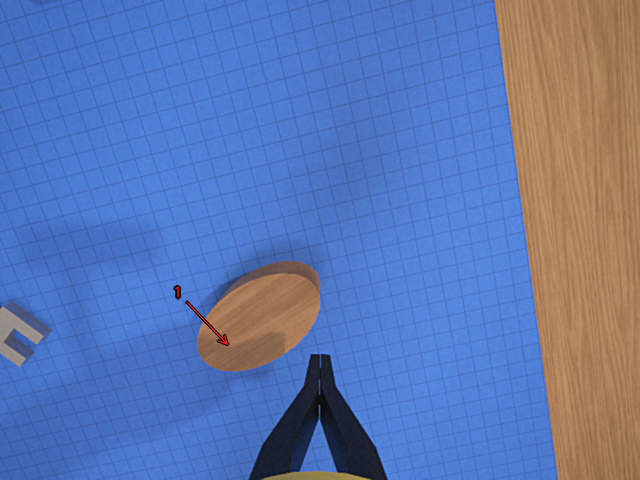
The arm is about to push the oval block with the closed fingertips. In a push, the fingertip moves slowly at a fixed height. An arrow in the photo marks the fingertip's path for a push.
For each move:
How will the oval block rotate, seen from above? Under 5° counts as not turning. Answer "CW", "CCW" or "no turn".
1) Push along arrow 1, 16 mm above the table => CCW
